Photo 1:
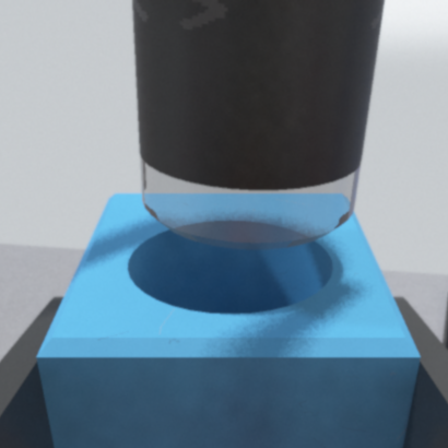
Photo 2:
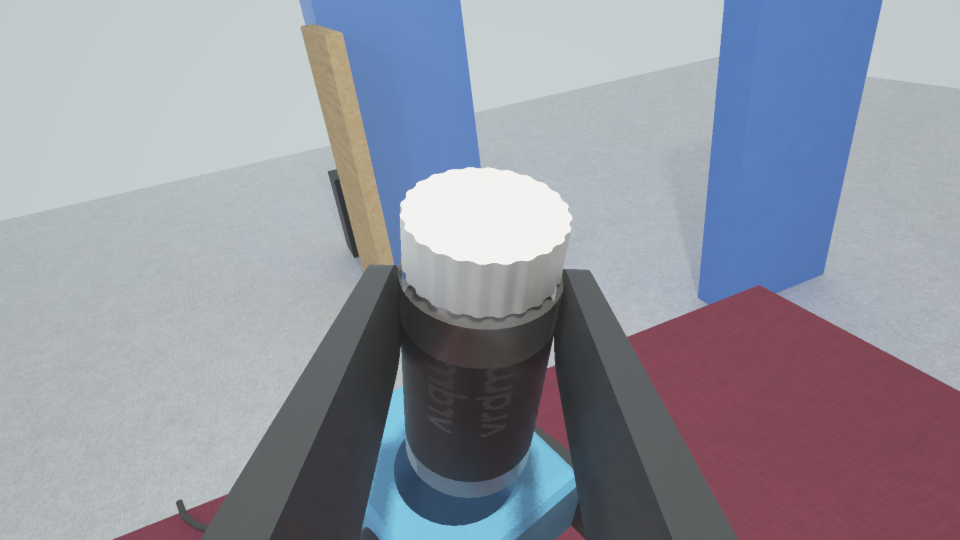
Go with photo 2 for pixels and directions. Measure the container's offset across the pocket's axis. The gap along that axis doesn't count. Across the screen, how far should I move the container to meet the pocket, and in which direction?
3.2 mm to the left

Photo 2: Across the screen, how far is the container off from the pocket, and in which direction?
3.2 mm to the right

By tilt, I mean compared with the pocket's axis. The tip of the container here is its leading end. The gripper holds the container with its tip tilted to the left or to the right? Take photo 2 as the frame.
The tip is tilted to the left.
